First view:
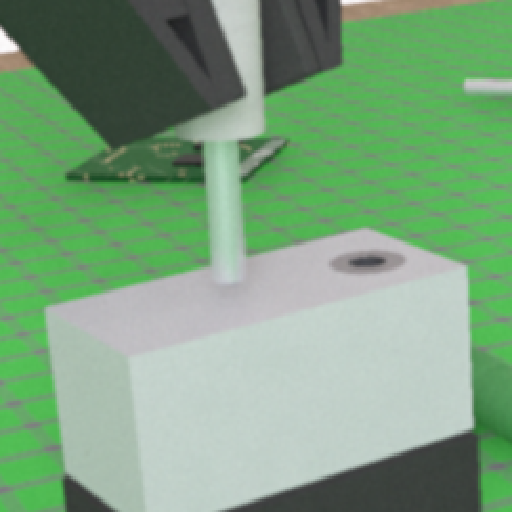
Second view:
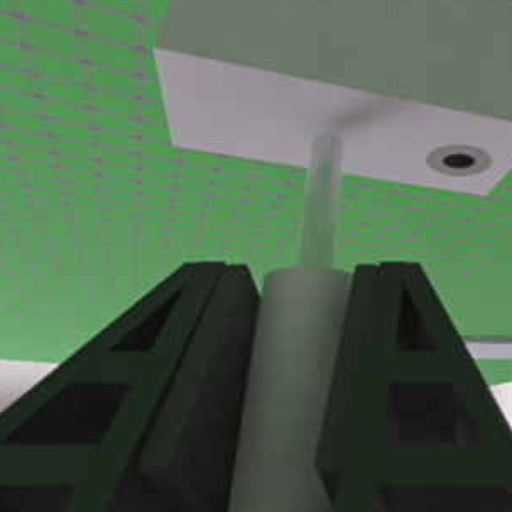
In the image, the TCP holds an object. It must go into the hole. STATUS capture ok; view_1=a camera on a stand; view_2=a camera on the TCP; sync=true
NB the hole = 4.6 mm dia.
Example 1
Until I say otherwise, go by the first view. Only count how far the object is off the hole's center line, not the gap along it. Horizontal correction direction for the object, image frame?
right
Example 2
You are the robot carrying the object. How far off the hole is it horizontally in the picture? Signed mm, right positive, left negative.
-16.6 mm
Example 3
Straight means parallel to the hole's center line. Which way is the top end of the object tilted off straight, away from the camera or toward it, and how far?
Away from the camera, 1.9 degrees
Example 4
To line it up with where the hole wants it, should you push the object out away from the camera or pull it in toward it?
Push out
